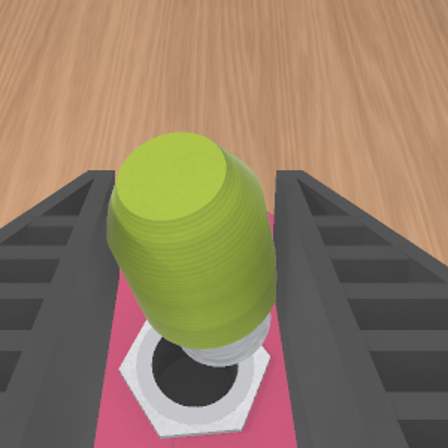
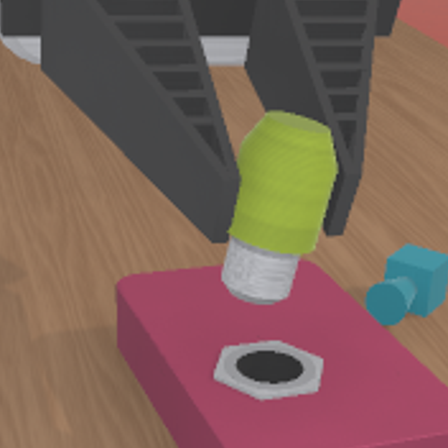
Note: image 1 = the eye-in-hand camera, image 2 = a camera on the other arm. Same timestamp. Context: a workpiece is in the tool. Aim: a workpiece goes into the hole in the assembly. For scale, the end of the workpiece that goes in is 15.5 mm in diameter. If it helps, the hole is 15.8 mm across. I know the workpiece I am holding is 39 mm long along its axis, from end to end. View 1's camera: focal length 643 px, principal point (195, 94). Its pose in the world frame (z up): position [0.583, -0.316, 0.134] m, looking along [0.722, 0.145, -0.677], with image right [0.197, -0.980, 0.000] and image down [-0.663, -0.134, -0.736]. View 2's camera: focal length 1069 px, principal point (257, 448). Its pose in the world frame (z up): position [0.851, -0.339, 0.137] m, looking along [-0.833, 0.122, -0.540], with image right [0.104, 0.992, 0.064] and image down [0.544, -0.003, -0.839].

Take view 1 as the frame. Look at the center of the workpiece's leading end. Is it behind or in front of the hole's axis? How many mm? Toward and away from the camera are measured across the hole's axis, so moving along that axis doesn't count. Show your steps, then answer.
View 1: tip at (224, 324), hole at (195, 362)
View 2: tip at (252, 294), hole at (269, 366)
Let g be the gap along the axis, d the offset away from view 1's camera, and s the offset to the right in view 1
s ≈ 4.8 mm
In view 1 it looks 5.6 mm out along the axis: 0.42 g + 0.91 d - 0.04 s = 5.6
In view 2 it looks 15.6 mm out along the axis: 0.88 g - 0.45 d - 0.14 s = 15.6
Solving: g = 17.6 mm, d = -1.8 mm
Answer: 1.8 mm in front

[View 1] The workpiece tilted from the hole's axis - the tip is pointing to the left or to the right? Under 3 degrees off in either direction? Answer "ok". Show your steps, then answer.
Tip at (224, 324)
30 mm back along its center line: (185, 215)
If it were straight, that would be at (231, 210)
The difference has a component of 45.7 px to the left
At about 7.72 px/mm, that's 45.7 / 7.72 = 5.9 mm
Its top leans asin(5.9 / 30) = 11° that way, so its tip points to the right
Answer: right
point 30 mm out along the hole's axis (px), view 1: (195, 272)
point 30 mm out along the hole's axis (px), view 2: (279, 244)
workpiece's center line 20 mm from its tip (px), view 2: (275, 208)
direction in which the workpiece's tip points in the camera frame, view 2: [-0.25, 0.85, 0.47]
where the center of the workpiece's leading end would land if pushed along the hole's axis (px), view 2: (247, 364)
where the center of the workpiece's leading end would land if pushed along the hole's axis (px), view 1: (221, 373)

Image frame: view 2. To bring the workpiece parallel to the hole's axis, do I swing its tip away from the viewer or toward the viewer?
away

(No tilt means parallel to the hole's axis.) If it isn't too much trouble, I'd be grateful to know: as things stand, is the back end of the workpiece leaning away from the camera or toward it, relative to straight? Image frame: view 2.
Away

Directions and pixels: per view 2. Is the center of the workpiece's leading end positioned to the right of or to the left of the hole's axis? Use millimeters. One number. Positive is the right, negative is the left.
-5.1

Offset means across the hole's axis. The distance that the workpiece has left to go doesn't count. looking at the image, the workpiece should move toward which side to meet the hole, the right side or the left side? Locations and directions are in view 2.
the right side
